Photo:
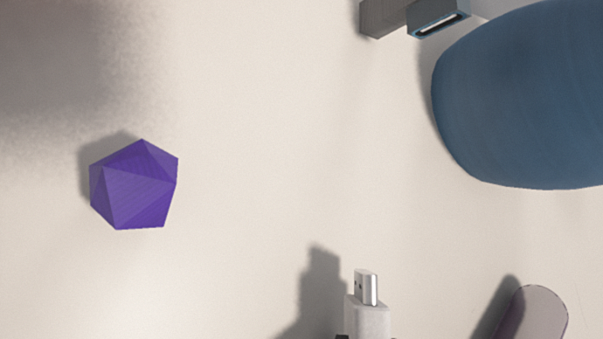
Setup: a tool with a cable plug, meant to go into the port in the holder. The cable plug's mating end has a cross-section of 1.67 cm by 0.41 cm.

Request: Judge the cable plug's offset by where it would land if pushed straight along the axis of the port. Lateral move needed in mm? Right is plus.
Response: 24.6 mm
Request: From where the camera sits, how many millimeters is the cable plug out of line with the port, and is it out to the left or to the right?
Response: 24.6 mm, to the left
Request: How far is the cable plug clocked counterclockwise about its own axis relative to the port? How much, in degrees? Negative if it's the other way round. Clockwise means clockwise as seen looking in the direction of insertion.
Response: 31.6
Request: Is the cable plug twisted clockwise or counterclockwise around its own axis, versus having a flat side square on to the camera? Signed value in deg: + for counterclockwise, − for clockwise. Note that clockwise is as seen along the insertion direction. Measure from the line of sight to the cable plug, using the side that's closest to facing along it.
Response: -11.2
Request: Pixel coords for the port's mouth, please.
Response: [437, 25]
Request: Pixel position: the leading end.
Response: [364, 271]
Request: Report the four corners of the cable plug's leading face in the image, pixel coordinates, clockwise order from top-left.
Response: [352, 268], [366, 268], [379, 275], [363, 274]
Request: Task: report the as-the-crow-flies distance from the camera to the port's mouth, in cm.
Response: 13.9 cm
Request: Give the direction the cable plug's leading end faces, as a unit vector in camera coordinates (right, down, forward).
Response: [0.06, -0.95, 0.32]
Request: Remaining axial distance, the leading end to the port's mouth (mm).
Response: 77.2 mm
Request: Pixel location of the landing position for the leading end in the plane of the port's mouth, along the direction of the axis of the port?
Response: [361, 29]
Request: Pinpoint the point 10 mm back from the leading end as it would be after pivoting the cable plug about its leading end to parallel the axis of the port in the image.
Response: [365, 310]
